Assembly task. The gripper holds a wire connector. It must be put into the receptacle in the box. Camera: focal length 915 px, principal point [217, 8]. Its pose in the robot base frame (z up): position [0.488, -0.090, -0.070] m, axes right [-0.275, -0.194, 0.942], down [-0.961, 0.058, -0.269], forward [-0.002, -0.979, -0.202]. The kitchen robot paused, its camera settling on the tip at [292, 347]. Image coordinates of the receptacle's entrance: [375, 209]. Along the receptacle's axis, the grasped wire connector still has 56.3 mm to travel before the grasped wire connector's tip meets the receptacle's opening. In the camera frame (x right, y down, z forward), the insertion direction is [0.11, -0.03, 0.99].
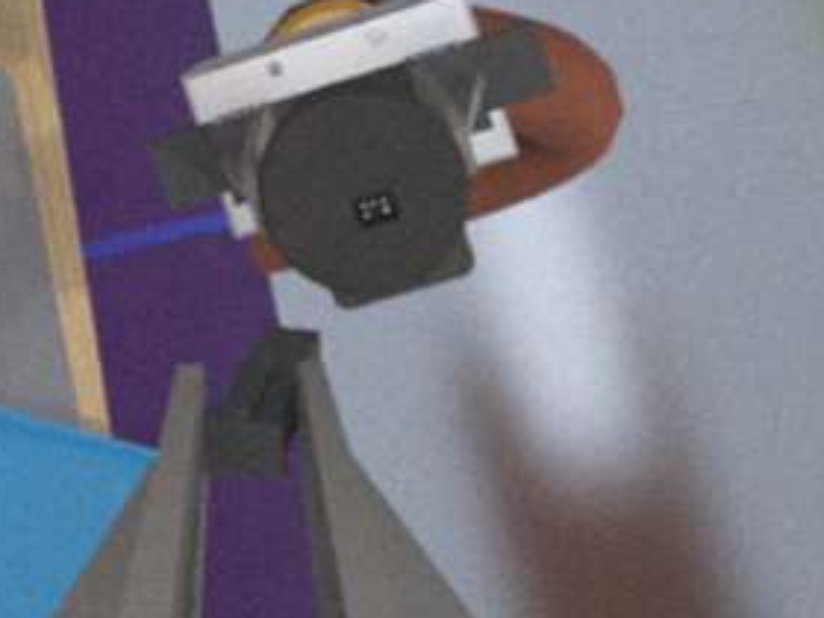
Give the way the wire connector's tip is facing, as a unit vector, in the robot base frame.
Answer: [0.00, -0.99, 0.11]
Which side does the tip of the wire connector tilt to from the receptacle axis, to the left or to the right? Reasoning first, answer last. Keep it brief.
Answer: Tip at [292, 347]
20 mm back along its center line: [259, 413]
If it were straight, that would be at [287, 408]
The difference has a component of 29.0 px to the left
At about 7.58 px/mm, that's 29.0 / 7.58 = 3.8 mm
Its tail end leans asin(3.8 / 20) = 11° that way, so its tip points to the right
Final answer: Right
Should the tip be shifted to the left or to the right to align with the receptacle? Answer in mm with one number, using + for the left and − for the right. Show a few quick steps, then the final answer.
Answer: Tip at [292, 347], receptacle at [375, 209]
Gap along the axis ≈ 56.3 mm
Pushed straight in, it lands at [300, 241]
Its miss has a component of 78.0 px to the left
Scale that way ≈ 4.73 px/mm
Offset = 78.0 / 4.73 = 16.5 mm
Final answer: -16.5
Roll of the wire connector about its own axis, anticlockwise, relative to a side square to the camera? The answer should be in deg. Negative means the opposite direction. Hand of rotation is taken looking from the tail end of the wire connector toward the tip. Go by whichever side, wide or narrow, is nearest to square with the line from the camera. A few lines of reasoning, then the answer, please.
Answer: Across its tip, its midline runs from [263, 344] to [321, 350]
Square to the camera, that would run from [266, 332] to [318, 362]
So it's rolled about 27° anticlockwise
Final answer: 27
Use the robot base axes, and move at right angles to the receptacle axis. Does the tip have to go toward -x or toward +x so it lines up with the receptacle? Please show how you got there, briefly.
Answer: Move to the right ≈ 16.5 mm, along [-0.20, -0.09, 0.98]
Move away from the viewer ≈ -6.1 mm, along [-0.98, 0.02, -0.20]
x: 16.5 × -0.2 + -6.1 × -0.98 = 2.7 mm
Final answer: +x
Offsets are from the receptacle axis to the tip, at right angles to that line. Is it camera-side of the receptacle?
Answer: No.
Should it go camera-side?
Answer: Yes.
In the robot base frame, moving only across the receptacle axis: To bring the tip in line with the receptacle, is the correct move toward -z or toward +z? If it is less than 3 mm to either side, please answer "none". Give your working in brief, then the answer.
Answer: Move to the right ≈ 16.5 mm, along [-0.20, -0.09, 0.98]
Move away from the viewer ≈ -6.1 mm, along [-0.98, 0.02, -0.20]
z: 16.5 × 0.98 + -6.1 × -0.2 = 17.4 mm
Final answer: +z
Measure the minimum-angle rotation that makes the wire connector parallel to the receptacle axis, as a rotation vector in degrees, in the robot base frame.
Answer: [11, 0, 0]
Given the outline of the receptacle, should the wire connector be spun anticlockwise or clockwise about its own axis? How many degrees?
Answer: Anticlockwise, 16 degrees
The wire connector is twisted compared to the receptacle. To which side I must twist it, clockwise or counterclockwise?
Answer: Counterclockwise
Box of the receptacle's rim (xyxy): [350, 188, 401, 230]
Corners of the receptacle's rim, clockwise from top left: [350, 200], [391, 188], [401, 218], [360, 230]
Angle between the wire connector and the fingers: 17 degrees
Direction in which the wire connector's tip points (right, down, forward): [0.30, -0.08, 0.95]
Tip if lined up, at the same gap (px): [398, 304]
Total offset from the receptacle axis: 17.6 mm
